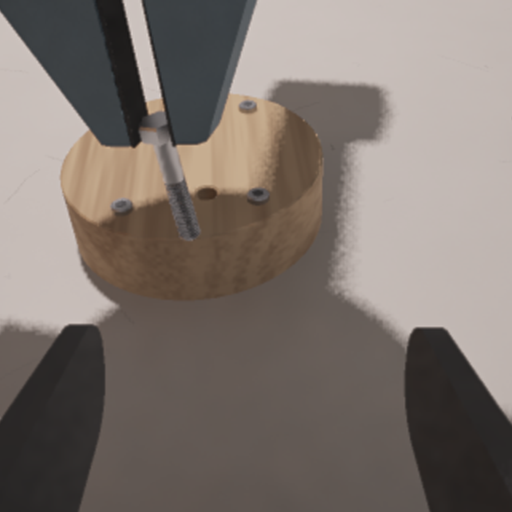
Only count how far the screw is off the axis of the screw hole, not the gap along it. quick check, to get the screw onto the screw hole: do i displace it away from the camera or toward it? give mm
away from the camera, 16.3 mm
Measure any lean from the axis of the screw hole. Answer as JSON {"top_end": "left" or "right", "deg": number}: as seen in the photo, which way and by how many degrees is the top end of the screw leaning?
{"top_end": "left", "deg": 6.4}
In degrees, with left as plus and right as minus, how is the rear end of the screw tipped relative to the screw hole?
+6.4°
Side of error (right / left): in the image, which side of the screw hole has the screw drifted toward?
Left
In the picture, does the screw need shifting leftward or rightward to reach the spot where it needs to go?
It needs shifting rightward.
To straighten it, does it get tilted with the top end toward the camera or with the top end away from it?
Top toward
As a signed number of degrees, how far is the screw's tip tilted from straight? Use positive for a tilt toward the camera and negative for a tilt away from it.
+2.6°
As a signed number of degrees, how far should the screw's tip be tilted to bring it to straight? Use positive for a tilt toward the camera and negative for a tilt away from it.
-2.6°
